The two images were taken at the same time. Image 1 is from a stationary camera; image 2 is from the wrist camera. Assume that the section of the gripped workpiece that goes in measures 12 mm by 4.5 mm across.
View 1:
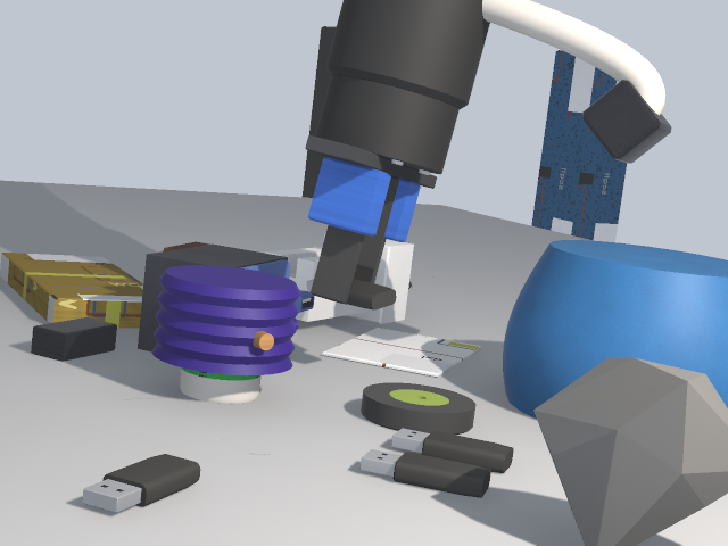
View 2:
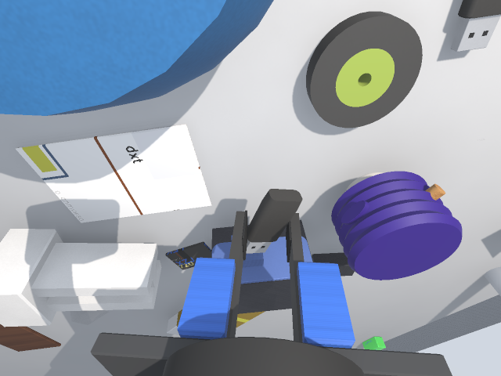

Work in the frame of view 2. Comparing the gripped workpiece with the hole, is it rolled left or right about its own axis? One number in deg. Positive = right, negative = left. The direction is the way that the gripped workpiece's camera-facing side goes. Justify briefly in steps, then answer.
Across its tip, its midline runs from (242,250) to (263,249)
Matched to the hole, that would run from (242,248) to (264,250)
So it's rolled about 10° right
Answer: 10
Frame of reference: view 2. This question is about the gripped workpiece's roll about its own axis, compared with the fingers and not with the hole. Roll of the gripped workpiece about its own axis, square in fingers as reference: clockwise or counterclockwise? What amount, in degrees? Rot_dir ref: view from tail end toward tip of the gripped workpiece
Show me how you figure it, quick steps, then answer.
Across its tip, its midline runs from (242,250) to (263,249)
Square in the fingers, that would run from (242,246) to (264,252)
So it's rolled about 19° counterclockwise
Answer: counterclockwise, 19°
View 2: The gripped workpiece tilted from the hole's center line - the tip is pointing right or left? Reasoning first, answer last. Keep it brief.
Tip at (253,249)
30 mm back along its center line: (275,212)
If it were straight, that would be at (249,211)
The difference has a component of 25.2 px right
At about 2.26 px/mm, that's 25.2 / 2.26 = 11.2 mm
Its tail end leans asin(11.2 / 30) = 22° that way, so its tip points left
Answer: left
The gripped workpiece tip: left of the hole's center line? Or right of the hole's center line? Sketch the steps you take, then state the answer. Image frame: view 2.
Tip at (253,249), hole at (244,239)
Gap along the axis ≈ 4.7 mm
Pushed straight in, it lands at (253,254)
Its miss has a component of 7.3 px right
Scale that way ≈ 1.84 px/mm
Offset = 7.3 / 1.84 = 4.0 mm
Answer: right
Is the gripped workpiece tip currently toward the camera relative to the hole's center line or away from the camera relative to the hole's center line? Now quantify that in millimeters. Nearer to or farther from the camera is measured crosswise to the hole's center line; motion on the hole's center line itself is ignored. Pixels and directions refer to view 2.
toward, 10.5 mm
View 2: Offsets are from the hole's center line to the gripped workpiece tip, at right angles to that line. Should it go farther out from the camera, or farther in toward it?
Farther out from the camera, 10.5 mm.
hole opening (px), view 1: (307,302)
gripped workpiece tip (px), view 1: (316,282)
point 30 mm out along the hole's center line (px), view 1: (368,314)
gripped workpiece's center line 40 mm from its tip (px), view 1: (381,298)
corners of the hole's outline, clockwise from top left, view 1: (302,298), (313,295), (312,306), (301,309)
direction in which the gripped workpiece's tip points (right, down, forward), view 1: [-0.72, -0.17, 0.67]
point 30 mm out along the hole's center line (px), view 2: (240,202)
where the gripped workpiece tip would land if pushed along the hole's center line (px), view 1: (306,281)
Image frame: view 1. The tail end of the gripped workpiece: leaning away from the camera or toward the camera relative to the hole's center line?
toward
